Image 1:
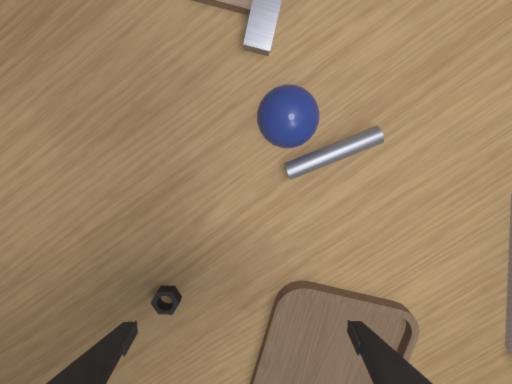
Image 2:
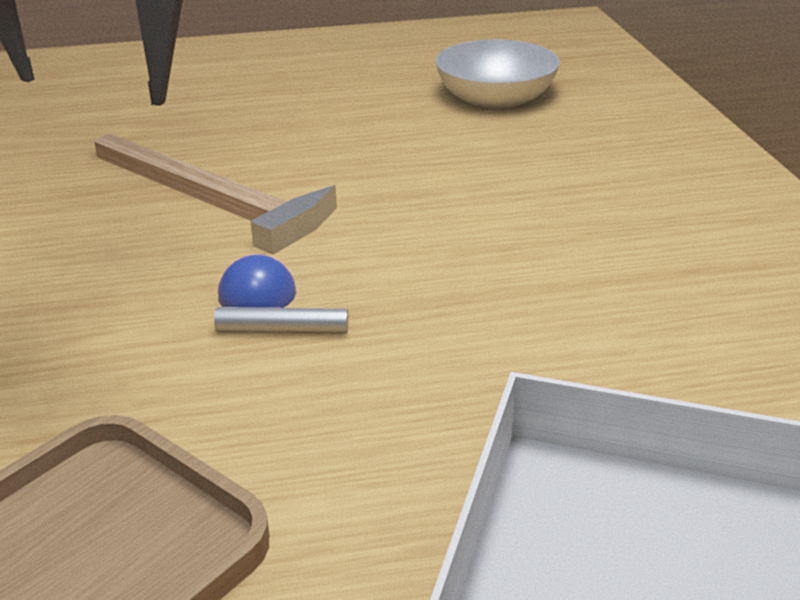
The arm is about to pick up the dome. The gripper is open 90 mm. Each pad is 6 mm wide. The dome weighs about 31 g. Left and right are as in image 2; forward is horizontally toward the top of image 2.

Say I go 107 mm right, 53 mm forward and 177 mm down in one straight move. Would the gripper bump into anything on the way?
Yes
